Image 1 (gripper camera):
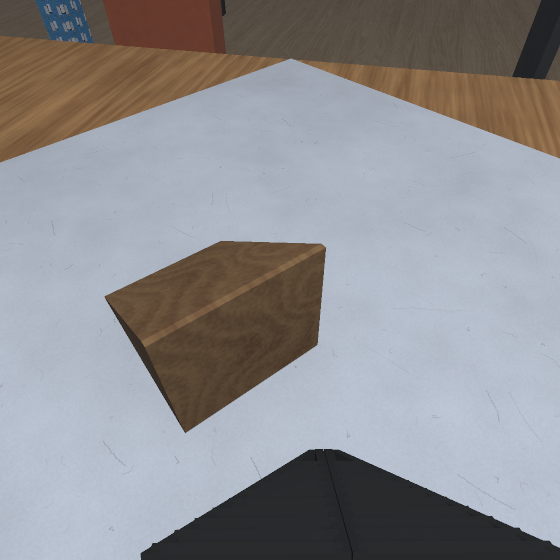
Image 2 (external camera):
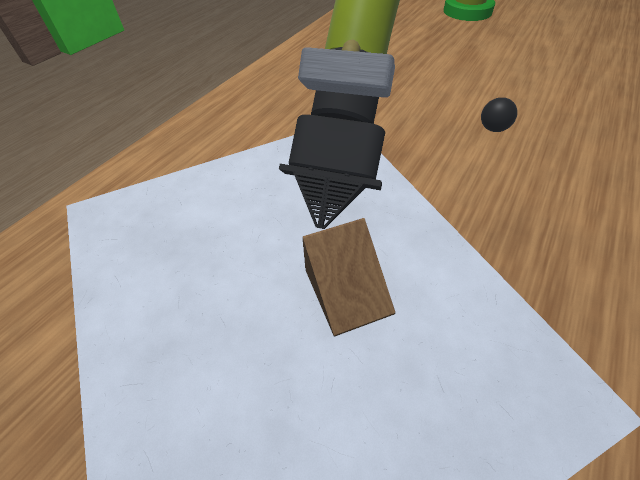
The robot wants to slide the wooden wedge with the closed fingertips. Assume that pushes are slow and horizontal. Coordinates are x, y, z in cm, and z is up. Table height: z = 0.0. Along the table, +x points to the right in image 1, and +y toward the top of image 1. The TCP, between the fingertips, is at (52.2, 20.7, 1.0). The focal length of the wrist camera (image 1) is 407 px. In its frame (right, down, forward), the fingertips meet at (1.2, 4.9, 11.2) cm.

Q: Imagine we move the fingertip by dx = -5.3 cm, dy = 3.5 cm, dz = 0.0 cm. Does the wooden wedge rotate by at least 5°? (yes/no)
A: yes
